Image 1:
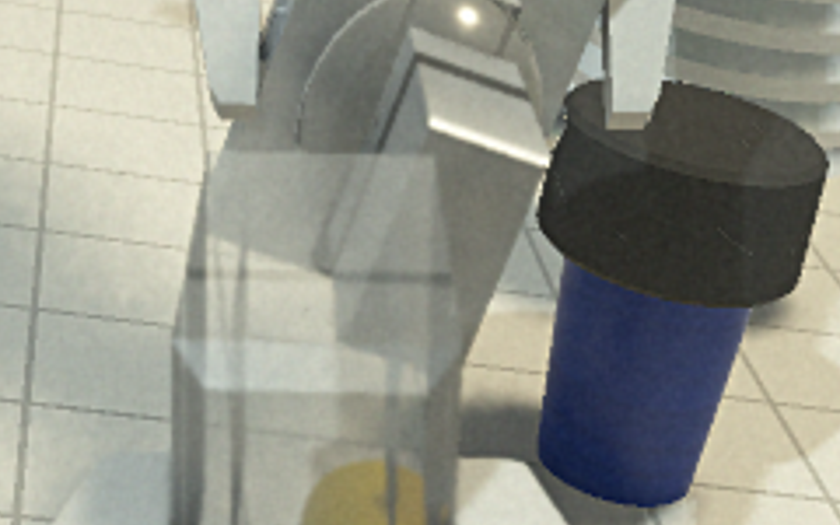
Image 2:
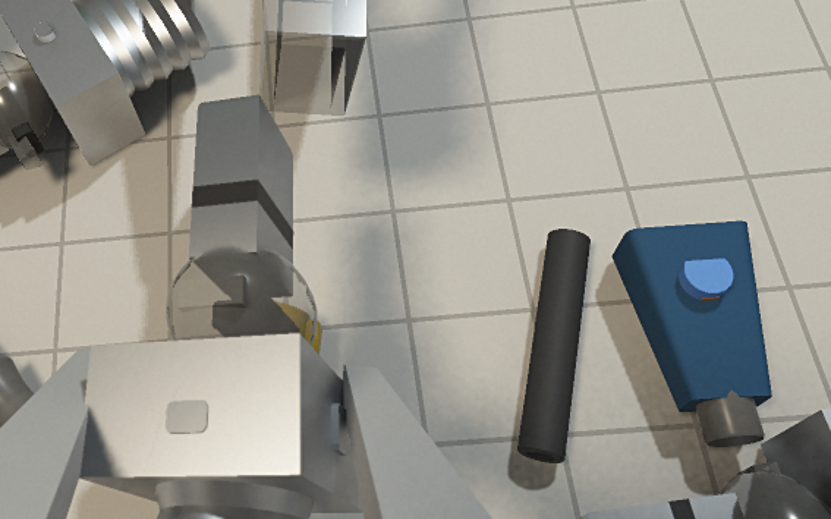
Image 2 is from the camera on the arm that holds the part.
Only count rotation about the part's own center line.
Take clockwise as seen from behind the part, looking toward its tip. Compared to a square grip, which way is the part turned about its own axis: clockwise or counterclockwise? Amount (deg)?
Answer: 19.4° counterclockwise

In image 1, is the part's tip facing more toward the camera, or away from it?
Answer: Toward
